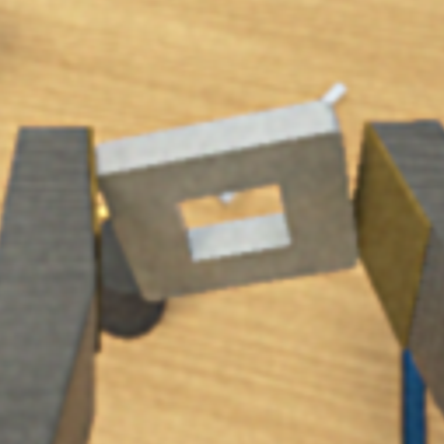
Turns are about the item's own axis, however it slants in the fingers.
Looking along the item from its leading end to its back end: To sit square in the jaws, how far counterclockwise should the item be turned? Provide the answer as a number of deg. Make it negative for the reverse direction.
15.3
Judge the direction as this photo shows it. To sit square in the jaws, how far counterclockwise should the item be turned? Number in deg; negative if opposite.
-15.3
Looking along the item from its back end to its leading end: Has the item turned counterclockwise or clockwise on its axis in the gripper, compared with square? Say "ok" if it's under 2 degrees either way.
counterclockwise
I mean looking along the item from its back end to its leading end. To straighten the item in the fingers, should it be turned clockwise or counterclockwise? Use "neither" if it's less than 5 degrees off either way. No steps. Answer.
clockwise
